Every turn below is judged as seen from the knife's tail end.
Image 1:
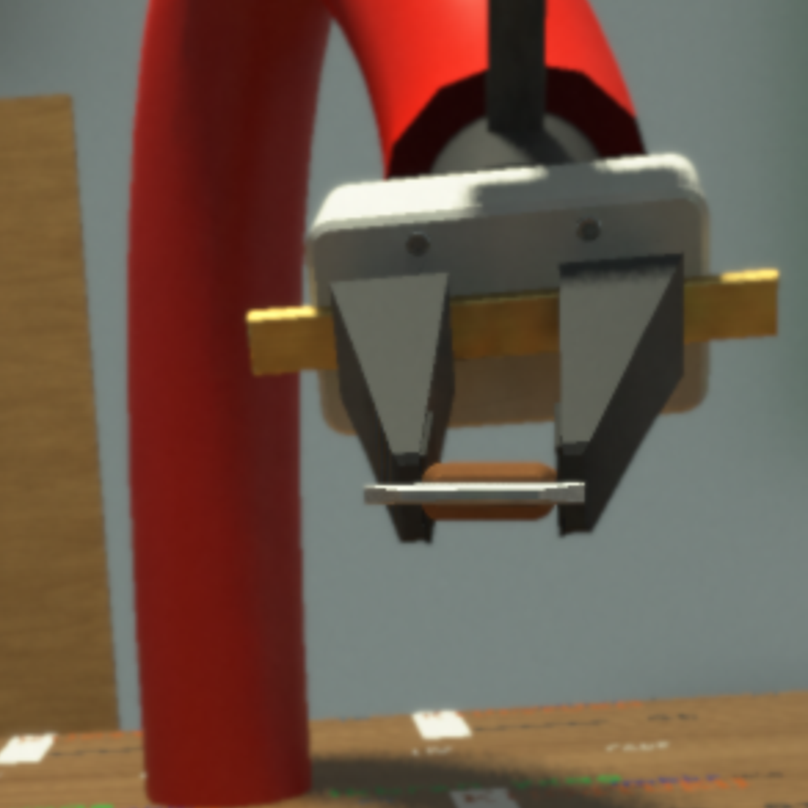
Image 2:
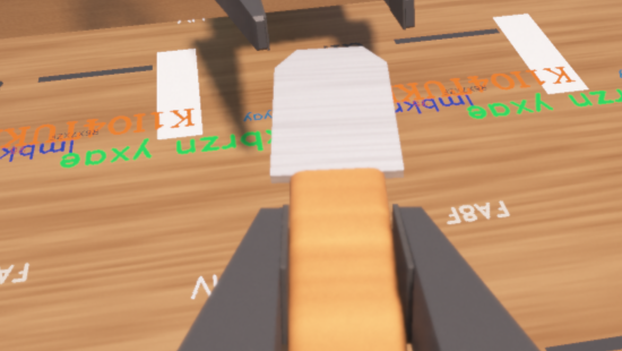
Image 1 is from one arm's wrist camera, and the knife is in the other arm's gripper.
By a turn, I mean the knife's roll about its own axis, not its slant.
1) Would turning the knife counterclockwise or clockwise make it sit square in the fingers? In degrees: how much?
3 degrees clockwise

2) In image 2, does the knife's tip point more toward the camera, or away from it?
Away

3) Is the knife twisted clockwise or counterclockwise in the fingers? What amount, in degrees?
3 degrees counterclockwise
